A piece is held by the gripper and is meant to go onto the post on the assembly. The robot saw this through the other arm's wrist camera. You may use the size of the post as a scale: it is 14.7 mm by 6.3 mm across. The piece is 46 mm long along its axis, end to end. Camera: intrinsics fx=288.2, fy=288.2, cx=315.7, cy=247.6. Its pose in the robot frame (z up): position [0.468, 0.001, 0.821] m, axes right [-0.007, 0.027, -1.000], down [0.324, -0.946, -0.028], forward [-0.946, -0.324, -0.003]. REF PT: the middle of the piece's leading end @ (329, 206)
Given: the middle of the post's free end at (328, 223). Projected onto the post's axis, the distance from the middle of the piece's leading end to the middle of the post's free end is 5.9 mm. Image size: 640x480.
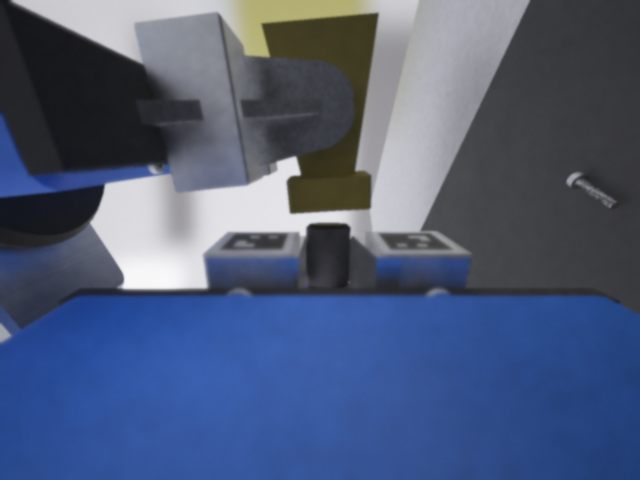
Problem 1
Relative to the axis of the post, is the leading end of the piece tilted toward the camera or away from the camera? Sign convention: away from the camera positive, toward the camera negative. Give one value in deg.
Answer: 1
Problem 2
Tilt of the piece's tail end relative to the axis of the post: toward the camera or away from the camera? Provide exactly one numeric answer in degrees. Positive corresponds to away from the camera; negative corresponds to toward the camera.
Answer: -1
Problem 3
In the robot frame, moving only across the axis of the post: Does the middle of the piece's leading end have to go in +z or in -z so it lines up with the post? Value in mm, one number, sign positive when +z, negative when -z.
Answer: 0.2
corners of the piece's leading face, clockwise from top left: (293, 204), (364, 199), (372, 209), (288, 214)
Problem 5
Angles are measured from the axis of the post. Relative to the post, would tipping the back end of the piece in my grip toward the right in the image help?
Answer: Yes
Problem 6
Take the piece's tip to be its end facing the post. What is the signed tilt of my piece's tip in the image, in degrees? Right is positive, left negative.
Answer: 4°
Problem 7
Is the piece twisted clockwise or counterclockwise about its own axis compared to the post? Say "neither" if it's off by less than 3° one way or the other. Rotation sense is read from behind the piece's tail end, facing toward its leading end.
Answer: neither
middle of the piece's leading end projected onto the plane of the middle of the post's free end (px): (329, 225)
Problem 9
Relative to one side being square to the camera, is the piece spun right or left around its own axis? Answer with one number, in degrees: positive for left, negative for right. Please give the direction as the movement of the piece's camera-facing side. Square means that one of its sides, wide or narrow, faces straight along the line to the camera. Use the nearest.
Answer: -1
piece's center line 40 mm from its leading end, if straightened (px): (331, 53)
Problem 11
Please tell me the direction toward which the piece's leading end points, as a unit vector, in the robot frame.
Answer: [-0.02, -1.00, -0.10]
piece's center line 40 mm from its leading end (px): (321, 53)
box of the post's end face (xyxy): [309, 221, 346, 224]
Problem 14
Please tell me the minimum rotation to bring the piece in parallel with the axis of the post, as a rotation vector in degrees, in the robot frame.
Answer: [-4, 0, 1]
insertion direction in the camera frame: [0.00, 0.95, 0.32]
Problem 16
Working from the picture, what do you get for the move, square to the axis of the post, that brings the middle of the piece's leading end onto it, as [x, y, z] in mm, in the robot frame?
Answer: [-3.0, 0.0, 0.2]
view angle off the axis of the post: 76°
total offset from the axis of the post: 3.0 mm
